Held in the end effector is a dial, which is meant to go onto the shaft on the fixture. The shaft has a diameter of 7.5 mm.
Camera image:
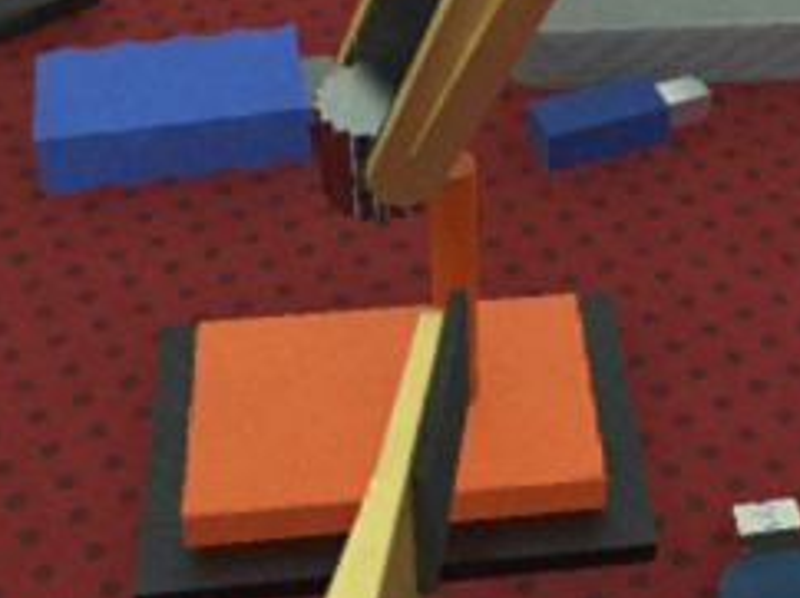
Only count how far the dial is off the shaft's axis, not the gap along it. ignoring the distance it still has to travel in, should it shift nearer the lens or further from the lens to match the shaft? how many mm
further from the lens, 5.2 mm

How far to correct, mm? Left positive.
-11.6 mm
